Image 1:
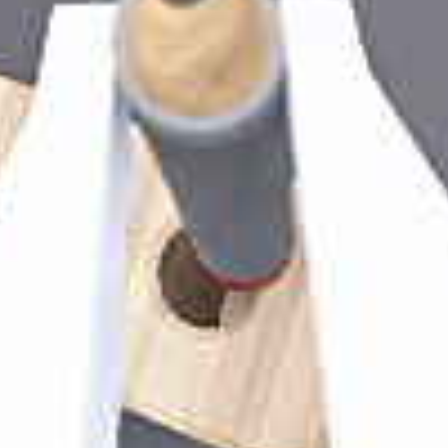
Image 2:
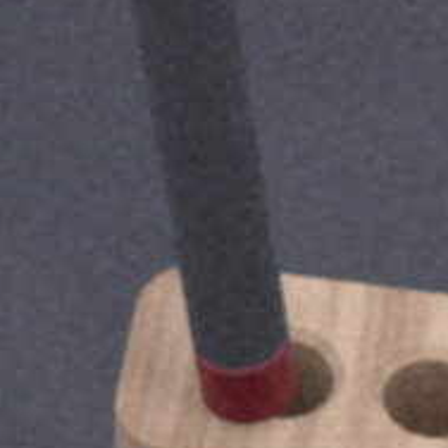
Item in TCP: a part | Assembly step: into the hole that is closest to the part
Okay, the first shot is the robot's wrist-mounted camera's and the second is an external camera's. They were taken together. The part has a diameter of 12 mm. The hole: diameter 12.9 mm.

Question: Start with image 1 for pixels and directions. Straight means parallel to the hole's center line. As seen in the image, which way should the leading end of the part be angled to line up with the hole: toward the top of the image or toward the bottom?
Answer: bottom
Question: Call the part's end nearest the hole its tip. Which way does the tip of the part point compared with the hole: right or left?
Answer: Left
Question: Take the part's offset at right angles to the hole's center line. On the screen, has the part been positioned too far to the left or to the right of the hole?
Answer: It has been positioned too far to the right.
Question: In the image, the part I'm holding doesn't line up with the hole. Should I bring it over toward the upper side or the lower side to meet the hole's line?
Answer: lower
